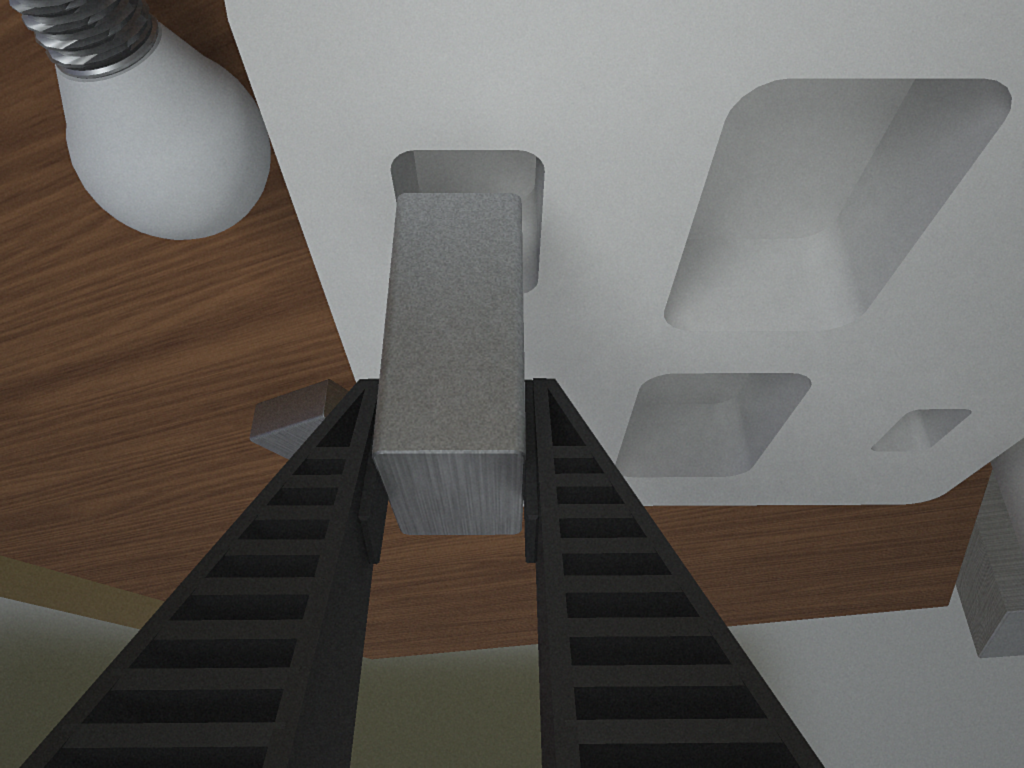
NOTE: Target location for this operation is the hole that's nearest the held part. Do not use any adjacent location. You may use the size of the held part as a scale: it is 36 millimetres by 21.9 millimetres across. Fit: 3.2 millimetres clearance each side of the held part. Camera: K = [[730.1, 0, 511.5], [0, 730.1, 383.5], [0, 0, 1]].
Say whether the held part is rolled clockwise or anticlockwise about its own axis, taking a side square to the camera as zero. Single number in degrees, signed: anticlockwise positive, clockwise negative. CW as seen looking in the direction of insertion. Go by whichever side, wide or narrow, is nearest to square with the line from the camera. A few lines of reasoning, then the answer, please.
Across its leading end, its midline runs from (407, 258) to (520, 258)
Square to the camera, that would run from (407, 256) to (519, 261)
So it's rolled about 4° anticlockwise
Answer: +4

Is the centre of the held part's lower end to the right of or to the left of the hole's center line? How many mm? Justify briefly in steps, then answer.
Leading end at (464, 258), hole at (471, 231)
Gap along the axis ≈ 8.7 mm
Pushed straight in, it lands at (465, 225)
Its miss has a component of 6.5 px to the left
Scale that way ≈ 4.97 px/mm
Offset = 6.5 / 4.97 = 1.3 mm
Answer: 1.3 mm left

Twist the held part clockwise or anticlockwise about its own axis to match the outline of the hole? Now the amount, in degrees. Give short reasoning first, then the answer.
Across its leading end, its midline runs from (407, 258) to (520, 258)
Matched to the hole, that would run from (407, 258) to (520, 258)
So it's rolled about 0°
Answer: 0°

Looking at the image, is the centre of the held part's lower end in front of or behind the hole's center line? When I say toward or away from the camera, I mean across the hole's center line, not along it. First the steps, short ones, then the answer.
Leading end at (464, 258), hole at (471, 231)
Gap along the axis ≈ 8.7 mm
Pushed straight in, it lands at (465, 225)
Its miss has a component of 6.0 px toward the viewer
Scale that way ≈ 3.39 px/mm
Offset = 6.0 / 3.39 = 1.8 mm
Answer: In front

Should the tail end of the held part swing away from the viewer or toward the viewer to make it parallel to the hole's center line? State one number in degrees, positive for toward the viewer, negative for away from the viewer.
0

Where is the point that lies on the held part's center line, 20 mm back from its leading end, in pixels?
(461, 345)

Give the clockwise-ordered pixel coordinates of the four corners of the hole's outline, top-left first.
(386, 150), (546, 150), (537, 294), (413, 294)

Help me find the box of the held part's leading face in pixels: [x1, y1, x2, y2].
[395, 191, 521, 312]

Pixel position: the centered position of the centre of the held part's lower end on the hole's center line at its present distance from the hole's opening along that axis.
(470, 265)

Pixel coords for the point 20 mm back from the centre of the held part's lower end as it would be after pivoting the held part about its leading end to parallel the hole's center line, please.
(461, 345)
